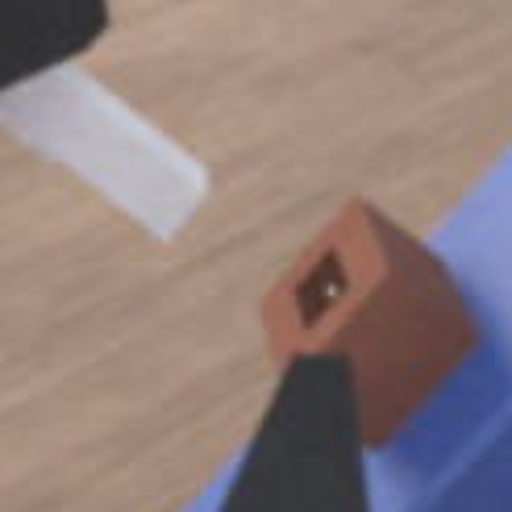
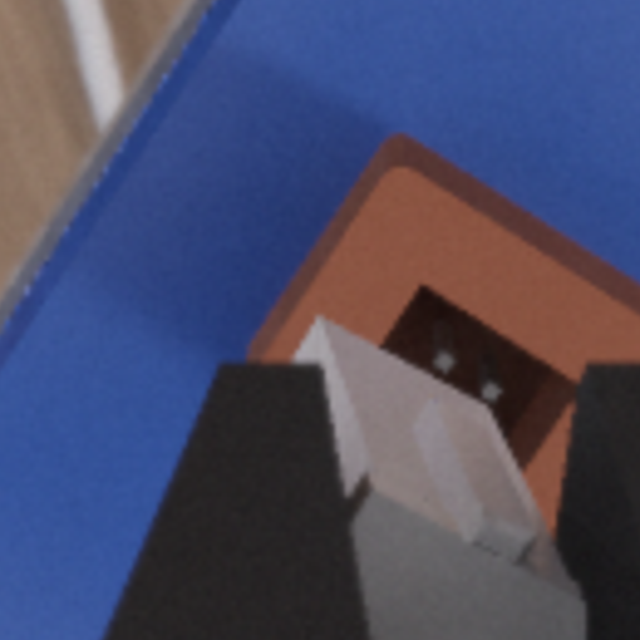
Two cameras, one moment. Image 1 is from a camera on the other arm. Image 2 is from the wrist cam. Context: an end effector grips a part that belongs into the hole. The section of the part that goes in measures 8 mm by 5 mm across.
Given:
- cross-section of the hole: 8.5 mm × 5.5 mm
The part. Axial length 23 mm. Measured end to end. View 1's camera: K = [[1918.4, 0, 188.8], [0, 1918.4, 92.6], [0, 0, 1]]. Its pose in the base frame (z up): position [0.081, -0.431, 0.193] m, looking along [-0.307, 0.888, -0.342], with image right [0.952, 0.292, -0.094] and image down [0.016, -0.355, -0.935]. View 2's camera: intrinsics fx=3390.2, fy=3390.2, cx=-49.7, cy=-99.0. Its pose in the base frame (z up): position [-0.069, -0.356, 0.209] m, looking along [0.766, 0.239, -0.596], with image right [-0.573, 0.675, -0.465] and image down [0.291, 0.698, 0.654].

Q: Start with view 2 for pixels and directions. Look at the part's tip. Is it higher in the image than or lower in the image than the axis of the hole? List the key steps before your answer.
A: Tip at [372, 410], hole at [468, 384]
Gap along the axis ≈ 15.3 mm
Pushed straight in, it lands at [372, 333]
Its miss has a component of 48.5 px up in the image
Scale that way ≈ 21.68 px/mm
Offset = 48.5 / 21.68 = 2.2 mm
Final answer: higher
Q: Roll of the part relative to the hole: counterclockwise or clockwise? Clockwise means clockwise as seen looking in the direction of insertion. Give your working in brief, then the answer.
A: Across its tip, its midline runs from [341, 461] to [402, 359]
Matched to the hole, that would run from [338, 460] to [405, 360]
So it's rolled about 3° counterclockwise
Final answer: counterclockwise
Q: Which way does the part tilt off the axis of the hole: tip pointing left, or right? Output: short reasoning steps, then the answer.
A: Tip at [372, 410]
20 mm back along its center line: [439, 586]
If it were straight, that would be at [371, 540]
The difference has a component of 68.9 px right
At about 28.66 px/mm, that's 68.9 / 28.66 = 2.4 mm
Its rear end leans asin(2.4 / 20) = 7° that way, so its tip points left
Final answer: left
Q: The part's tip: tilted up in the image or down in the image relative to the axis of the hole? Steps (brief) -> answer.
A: Tip at [372, 410]
20 mm back along its center line: [439, 586]
If it were straight, that would be at [371, 540]
The difference has a component of 45.4 px down in the image
At about 27.85 px/mm, that's 45.4 / 27.85 = 1.6 mm
Its rear end leans asin(1.6 / 20) = 5° that way, so its tip points up in the image
Final answer: up
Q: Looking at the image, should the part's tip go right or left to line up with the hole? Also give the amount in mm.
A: right, 4.3 mm
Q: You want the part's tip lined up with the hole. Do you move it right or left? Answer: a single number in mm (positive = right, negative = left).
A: 4.3
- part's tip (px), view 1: [188, 206]
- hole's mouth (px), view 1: [320, 287]
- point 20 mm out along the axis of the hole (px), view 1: [136, 155]
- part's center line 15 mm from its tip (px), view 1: [42, 91]
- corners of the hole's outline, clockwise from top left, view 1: [333, 243], [349, 285], [306, 334], [292, 289]
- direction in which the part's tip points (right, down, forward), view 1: [0.77, 0.62, 0.13]
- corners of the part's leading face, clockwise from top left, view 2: [318, 313], [487, 404], [425, 506], [257, 416]
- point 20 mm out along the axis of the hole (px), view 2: [481, 496]
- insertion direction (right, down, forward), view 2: [0.12, -0.08, 0.99]
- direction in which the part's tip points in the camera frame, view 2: [0.00, -0.16, 0.99]
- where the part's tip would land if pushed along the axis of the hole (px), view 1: [331, 309]
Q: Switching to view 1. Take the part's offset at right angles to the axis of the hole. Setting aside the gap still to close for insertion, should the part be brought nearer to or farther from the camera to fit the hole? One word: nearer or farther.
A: farther
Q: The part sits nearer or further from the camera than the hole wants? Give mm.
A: Nearer, 4.8 mm.
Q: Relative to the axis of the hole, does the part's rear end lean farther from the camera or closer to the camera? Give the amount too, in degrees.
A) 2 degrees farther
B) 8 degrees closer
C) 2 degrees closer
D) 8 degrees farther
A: D
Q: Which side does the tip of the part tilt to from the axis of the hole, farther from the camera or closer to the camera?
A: closer
